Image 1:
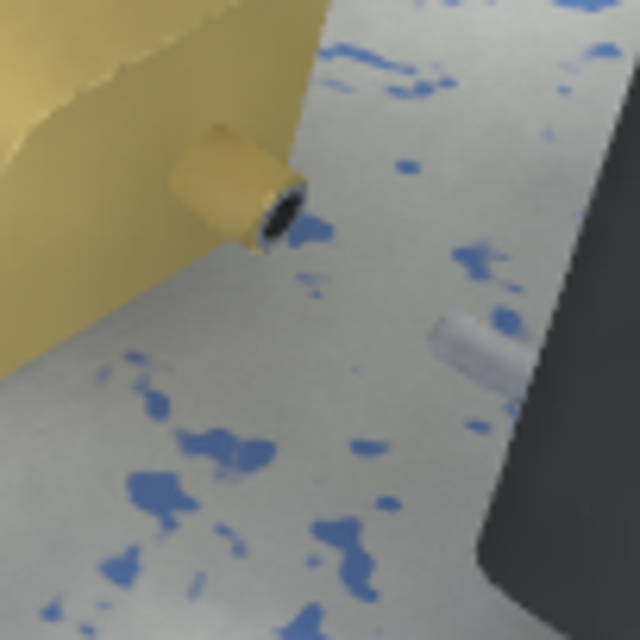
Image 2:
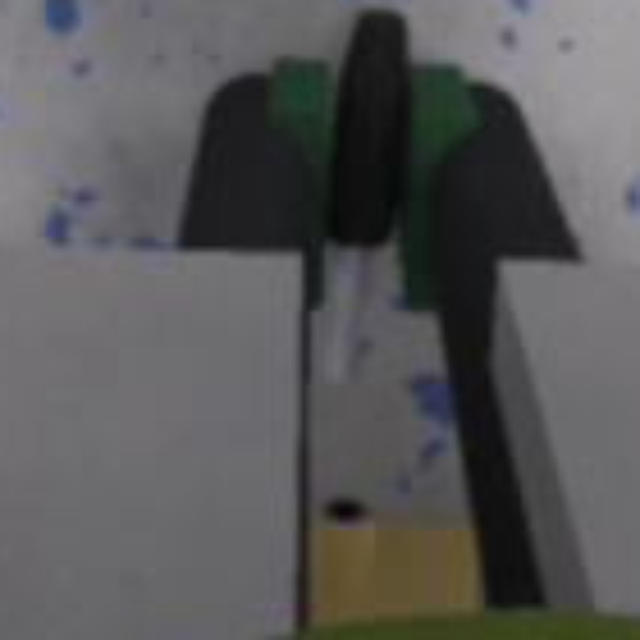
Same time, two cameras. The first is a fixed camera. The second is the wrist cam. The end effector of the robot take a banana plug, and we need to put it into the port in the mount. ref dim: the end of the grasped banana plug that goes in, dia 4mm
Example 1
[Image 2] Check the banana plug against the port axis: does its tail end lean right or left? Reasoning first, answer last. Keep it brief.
Leading end at (340, 376)
30 mm back along its center line: (369, 129)
If it were straight, that would be at (352, 118)
The difference has a component of 17.0 px right
At about 9.54 px/mm, that's 17.0 / 9.54 = 1.8 mm
Its tail end leans asin(1.8 / 30) = 3° that way, so its leading end points left
So: right
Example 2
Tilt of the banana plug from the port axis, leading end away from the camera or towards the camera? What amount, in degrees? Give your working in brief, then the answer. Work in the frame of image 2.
If it were straight, the banana plug would be seen about 63° from end-on
It's seen about 57° from end-on
Its tail end leans 63 - 57 = 6° towards the camera, so its leading end points away from the camera
So: 6° away
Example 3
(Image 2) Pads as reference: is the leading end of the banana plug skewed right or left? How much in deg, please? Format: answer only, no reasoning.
3° left
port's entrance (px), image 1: (281, 216)
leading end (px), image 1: (441, 331)
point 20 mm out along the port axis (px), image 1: (485, 346)
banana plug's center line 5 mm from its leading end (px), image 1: (491, 360)
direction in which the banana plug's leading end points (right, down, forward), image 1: [-0.65, -0.50, 0.57]
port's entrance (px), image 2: (344, 510)
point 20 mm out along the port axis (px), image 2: (353, 346)
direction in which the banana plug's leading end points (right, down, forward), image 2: [-0.12, 0.93, 0.34]
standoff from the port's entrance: 15.4 mm
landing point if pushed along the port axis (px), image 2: (334, 500)
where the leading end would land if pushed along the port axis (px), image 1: (285, 231)
